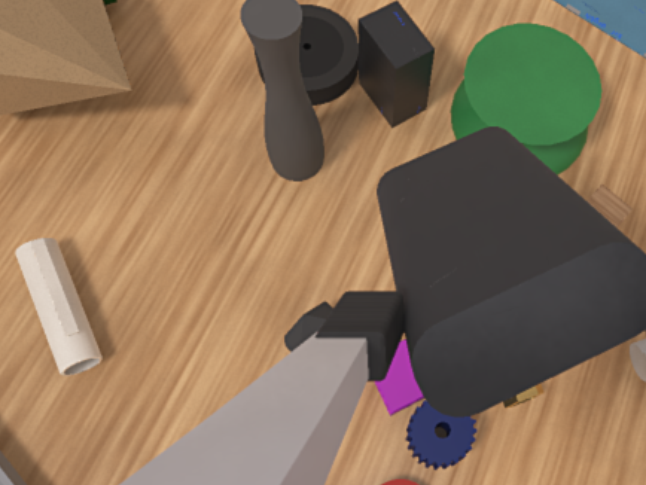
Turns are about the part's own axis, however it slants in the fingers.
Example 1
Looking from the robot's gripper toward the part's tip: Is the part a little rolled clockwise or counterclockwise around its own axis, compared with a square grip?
counterclockwise

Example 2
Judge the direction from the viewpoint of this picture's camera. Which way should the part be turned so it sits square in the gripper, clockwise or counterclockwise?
clockwise

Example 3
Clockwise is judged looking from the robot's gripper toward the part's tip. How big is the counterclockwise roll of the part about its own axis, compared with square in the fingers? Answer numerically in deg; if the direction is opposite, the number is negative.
21
